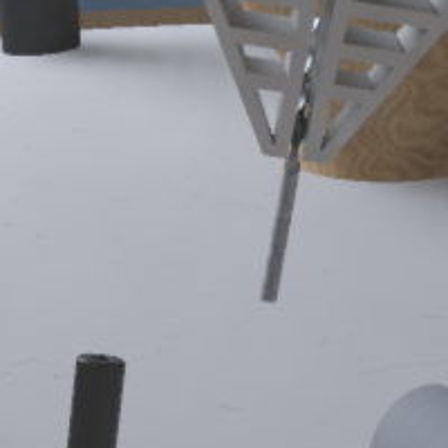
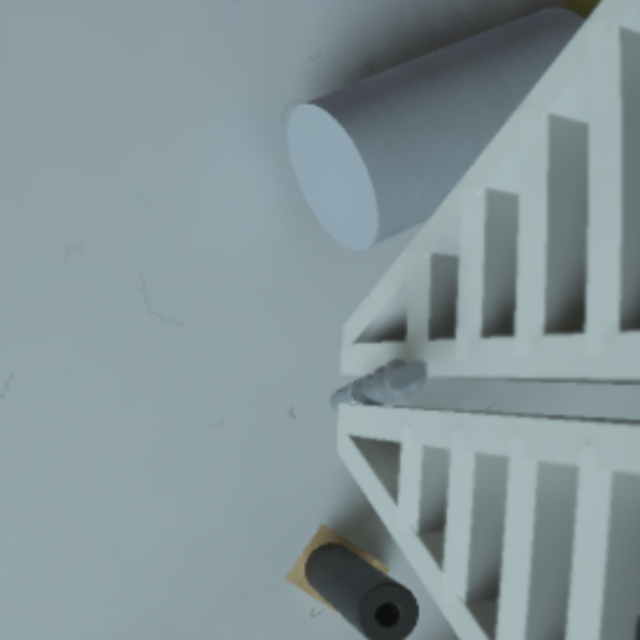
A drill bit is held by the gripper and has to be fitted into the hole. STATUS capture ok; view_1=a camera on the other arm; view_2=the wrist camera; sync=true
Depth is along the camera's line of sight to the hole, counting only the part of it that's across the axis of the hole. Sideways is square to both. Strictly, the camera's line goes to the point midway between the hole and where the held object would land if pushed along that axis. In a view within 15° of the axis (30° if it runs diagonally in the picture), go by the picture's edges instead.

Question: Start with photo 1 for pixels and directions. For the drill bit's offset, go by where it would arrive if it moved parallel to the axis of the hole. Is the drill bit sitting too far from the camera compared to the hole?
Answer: Yes
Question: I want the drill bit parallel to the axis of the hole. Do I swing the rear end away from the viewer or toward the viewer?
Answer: Toward
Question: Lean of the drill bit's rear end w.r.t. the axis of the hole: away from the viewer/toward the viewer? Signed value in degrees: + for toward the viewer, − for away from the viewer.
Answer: -8.0
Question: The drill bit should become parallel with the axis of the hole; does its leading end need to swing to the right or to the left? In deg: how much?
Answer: Right, 2.7 degrees
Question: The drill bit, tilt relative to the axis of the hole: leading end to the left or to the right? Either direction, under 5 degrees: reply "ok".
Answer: ok
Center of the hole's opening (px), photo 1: (101, 358)
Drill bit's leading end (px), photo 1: (267, 302)
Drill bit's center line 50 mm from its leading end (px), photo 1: (316, 30)
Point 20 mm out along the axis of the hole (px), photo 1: (115, 240)
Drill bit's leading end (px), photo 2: (342, 402)
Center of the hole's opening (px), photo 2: (388, 614)
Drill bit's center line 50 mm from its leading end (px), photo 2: (404, 376)
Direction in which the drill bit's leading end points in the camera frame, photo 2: [0.01, 0.08, 1.00]
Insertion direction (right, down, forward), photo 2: [-0.12, 0.03, 0.99]
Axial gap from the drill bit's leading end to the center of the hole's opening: 11.6 mm
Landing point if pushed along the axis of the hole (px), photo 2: (322, 400)
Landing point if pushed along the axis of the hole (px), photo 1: (259, 366)
